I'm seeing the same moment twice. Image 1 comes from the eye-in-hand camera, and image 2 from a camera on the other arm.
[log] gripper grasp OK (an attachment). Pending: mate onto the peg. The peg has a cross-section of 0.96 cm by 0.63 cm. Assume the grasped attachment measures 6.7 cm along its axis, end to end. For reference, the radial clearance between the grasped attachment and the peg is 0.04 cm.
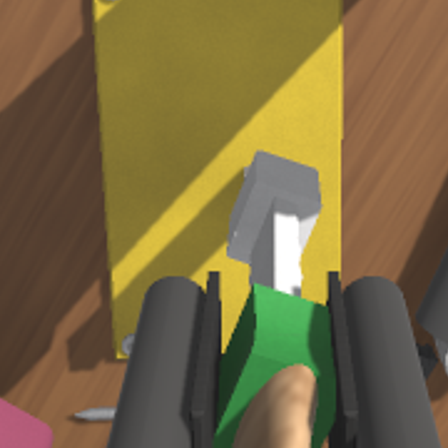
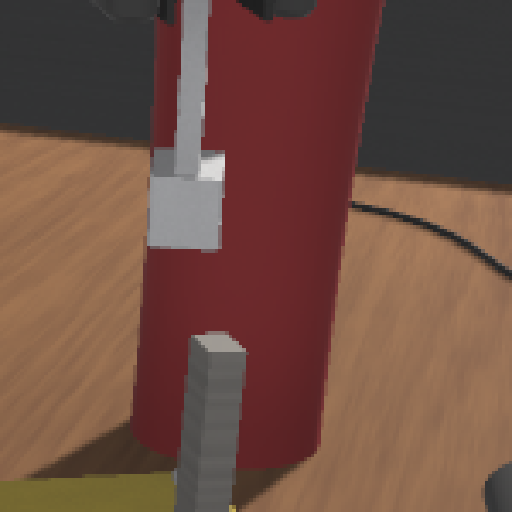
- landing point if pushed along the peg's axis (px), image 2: (178, 302)

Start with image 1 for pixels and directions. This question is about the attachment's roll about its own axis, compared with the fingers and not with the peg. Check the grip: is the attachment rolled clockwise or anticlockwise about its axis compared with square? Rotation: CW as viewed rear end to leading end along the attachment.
clockwise
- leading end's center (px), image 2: (184, 233)
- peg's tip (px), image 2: (218, 342)
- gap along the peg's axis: 12.2 mm

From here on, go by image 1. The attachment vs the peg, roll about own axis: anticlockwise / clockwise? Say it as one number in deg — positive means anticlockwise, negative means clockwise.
-21
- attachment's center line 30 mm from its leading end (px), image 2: (193, 59)
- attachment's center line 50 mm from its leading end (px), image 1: (273, 394)
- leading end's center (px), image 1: (273, 194)
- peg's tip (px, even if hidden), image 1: (266, 273)
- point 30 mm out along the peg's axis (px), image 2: (236, 159)

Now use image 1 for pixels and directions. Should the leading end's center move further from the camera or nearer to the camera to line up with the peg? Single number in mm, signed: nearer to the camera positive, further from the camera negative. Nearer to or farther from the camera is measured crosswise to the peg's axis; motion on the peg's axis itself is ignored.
-22.6

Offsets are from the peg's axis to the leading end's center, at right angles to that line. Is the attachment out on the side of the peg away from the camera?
No

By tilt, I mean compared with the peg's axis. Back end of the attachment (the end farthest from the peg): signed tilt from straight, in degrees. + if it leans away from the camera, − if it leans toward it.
5°

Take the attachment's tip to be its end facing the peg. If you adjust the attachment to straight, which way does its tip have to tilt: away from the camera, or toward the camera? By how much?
Away from the camera, 5 degrees

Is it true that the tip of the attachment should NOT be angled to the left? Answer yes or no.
no

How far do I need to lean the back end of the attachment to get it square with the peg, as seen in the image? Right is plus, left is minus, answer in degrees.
5°

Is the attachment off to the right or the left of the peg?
It's off to the right.

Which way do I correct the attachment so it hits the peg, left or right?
left
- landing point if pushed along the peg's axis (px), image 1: (269, 169)

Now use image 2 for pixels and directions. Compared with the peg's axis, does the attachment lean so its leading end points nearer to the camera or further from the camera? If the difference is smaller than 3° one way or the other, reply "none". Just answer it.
further

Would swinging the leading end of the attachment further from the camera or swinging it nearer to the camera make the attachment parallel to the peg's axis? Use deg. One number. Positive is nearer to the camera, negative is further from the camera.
7
